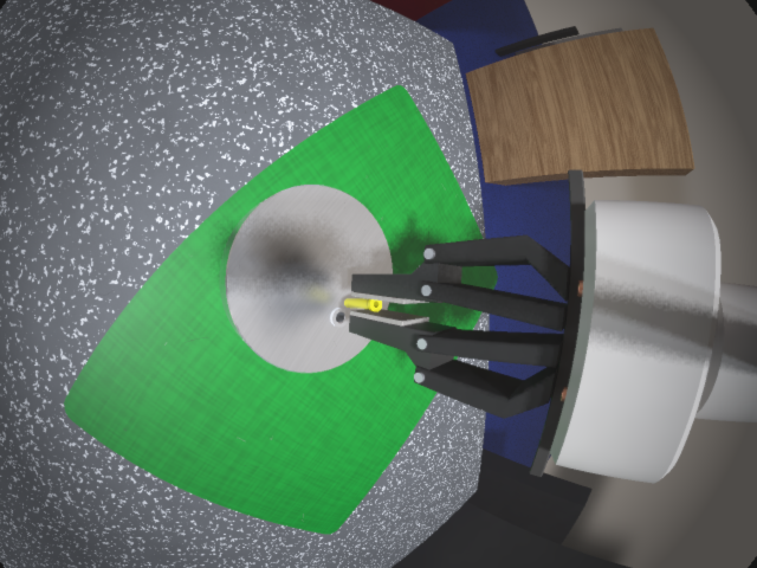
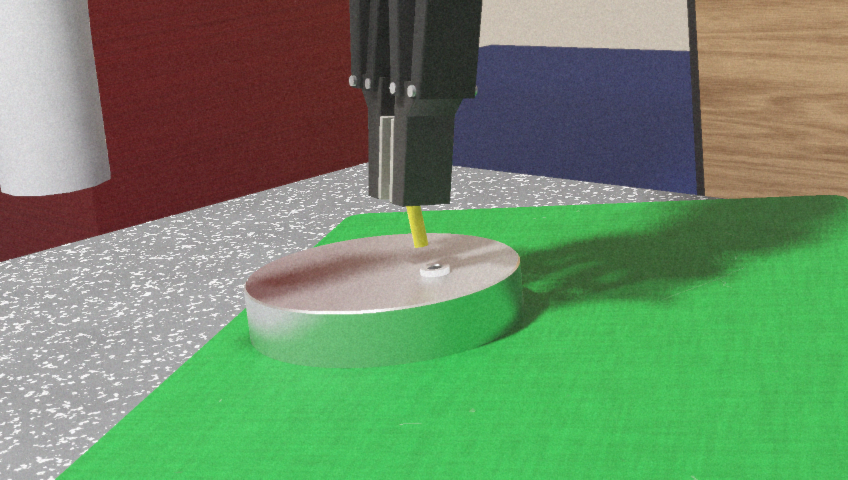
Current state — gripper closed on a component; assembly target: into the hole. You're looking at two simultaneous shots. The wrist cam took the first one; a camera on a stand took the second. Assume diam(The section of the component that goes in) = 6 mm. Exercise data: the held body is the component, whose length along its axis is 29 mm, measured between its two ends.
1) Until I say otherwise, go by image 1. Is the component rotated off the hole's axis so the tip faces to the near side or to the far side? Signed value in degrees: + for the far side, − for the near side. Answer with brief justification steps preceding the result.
Tip at (348, 302)
20 mm back along its center line: (366, 303)
If it were straight, that would be at (368, 307)
The difference has a component of 2.4 px to the near side
At about 1.39 px/mm, that's 2.4 / 1.39 = 1.7 mm
Its rear end leans asin(1.7 / 20) = 5° that way, so its tip points to the far side
So: 5
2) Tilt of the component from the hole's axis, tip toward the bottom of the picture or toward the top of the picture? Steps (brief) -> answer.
Tip at (348, 302)
20 mm back along its center line: (366, 303)
If it were straight, that would be at (368, 307)
The difference has a component of 2.8 px toward the top of the picture
At about 1.78 px/mm, that's 2.8 / 1.78 = 1.6 mm
Its rear end leans asin(1.6 / 20) = 5° that way, so its tip points toward the bottom of the picture
So: Down
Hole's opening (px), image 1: (340, 317)
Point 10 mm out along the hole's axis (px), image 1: (349, 320)
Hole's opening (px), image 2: (434, 266)
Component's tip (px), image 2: (421, 245)
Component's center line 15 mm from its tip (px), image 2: (414, 211)
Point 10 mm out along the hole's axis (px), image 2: (432, 243)
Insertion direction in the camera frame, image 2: [0.10, 0.96, 0.25]
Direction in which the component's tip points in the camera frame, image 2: [0.20, 0.96, 0.19]
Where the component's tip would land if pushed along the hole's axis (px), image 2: (423, 261)
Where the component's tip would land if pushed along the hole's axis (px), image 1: (342, 301)
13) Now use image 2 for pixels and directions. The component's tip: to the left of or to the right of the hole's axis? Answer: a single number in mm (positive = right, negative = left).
-4.6
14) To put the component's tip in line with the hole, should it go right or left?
Right
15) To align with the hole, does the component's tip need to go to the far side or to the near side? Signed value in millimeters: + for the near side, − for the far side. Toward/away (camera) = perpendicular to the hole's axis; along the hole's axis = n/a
9.4
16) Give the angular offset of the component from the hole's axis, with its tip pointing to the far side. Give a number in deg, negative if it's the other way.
-3
